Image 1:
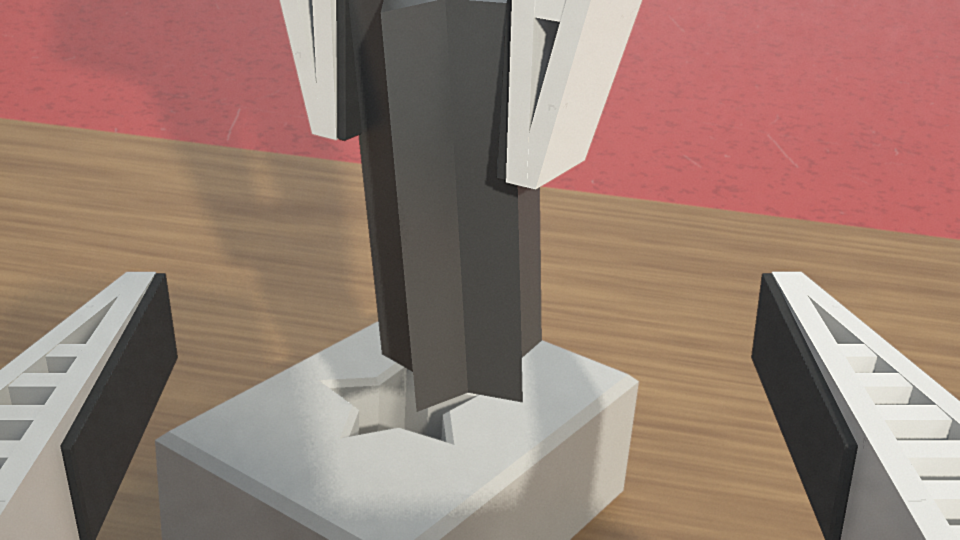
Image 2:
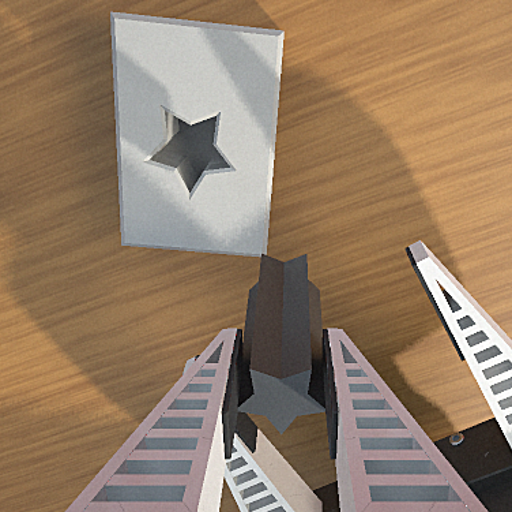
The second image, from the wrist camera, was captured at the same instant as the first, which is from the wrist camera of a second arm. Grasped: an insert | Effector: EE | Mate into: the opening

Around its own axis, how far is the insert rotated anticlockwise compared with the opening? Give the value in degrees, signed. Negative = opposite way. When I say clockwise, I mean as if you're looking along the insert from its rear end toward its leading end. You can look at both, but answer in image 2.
5

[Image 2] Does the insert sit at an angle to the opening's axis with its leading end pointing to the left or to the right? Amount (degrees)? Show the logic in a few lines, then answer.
Leading end at (284, 280)
30 mm back along its center line: (282, 352)
If it were straight, that would be at (285, 333)
The difference has a component of 3.3 px to the left
At about 4.61 px/mm, that's 3.3 / 4.61 = 0.7 mm
Its rear end leans asin(0.7 / 30) = 1° that way, so its leading end points to the right
So: 1° right

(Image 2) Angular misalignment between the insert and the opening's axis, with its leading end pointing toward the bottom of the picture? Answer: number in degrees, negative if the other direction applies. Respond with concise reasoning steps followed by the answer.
Leading end at (284, 280)
30 mm back along its center line: (282, 352)
If it were straight, that would be at (285, 333)
The difference has a component of 19.3 px toward the bottom of the picture
At about 4.05 px/mm, that's 19.3 / 4.05 = 4.8 mm
Its rear end leans asin(4.8 / 30) = 9° that way, so its leading end points toward the top of the picture
So: -9

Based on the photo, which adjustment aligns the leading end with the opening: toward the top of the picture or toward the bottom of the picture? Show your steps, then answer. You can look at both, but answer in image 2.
Leading end at (284, 280), opening at (189, 150)
Gap along the axis ≈ 29.1 mm
Pushed straight in, it lands at (283, 244)
Its miss has a component of 94.6 px toward the bottom of the picture
Scale that way ≈ 3.34 px/mm
Offset = 94.6 / 3.34 = 28.3 mm
So: Up

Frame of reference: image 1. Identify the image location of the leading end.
(464, 363)

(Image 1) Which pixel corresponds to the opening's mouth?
(402, 399)

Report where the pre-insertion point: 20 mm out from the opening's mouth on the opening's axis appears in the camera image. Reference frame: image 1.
(406, 284)

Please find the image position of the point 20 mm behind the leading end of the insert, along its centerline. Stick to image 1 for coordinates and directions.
(455, 211)

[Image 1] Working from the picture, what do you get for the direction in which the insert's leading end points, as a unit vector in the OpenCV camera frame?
[0.04, 0.84, 0.54]

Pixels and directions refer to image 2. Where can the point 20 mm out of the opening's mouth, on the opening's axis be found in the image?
(178, 163)

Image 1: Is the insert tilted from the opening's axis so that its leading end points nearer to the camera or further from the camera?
Further

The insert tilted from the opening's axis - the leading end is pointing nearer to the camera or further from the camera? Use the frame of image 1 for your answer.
Further
